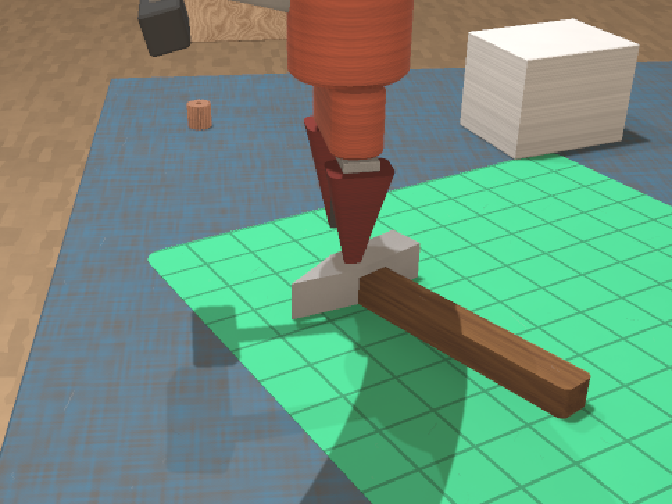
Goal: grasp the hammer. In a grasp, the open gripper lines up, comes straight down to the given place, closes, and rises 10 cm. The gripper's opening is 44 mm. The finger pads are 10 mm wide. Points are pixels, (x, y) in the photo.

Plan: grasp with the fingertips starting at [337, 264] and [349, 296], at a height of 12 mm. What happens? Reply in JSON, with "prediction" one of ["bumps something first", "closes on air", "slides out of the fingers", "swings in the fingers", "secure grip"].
{"prediction": "secure grip"}
